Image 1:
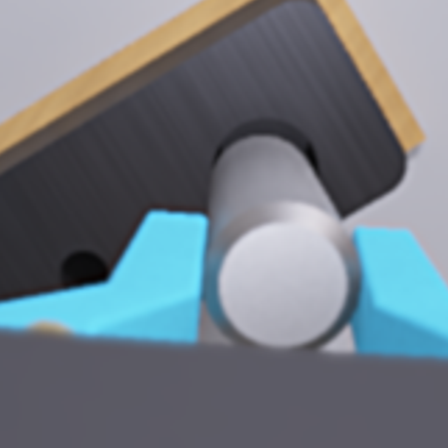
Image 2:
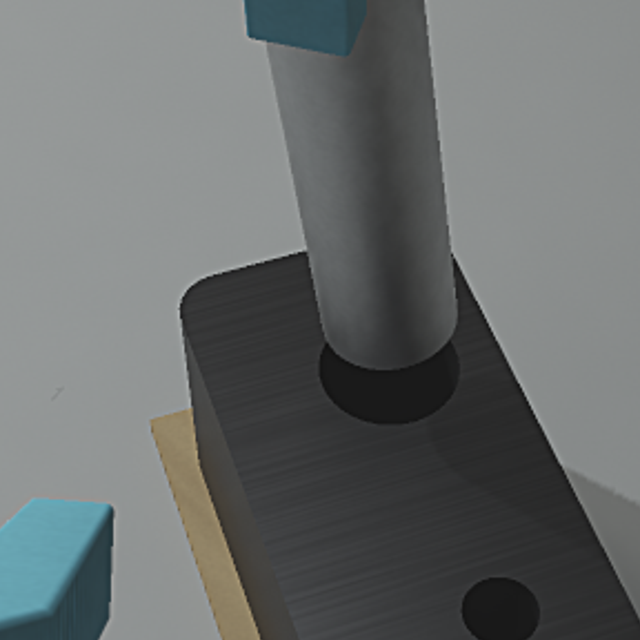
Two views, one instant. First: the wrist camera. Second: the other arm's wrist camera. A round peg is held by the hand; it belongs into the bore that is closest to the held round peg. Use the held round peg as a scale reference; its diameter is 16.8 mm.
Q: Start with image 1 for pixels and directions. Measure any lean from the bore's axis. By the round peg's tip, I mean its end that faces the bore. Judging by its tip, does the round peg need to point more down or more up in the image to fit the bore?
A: up
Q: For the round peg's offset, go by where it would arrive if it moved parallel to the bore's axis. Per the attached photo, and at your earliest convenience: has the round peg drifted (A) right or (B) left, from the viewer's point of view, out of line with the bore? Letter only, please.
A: B
